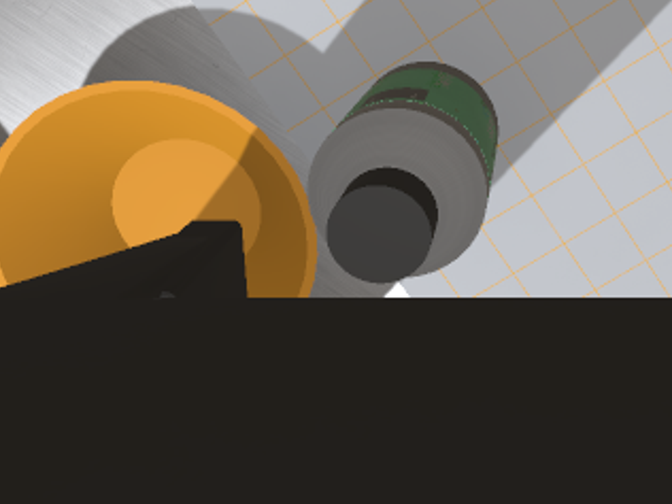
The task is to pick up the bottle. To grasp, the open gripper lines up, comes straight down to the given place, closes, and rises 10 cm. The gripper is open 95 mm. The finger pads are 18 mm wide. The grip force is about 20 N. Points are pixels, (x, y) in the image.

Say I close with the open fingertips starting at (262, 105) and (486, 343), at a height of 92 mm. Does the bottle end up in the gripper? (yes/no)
yes
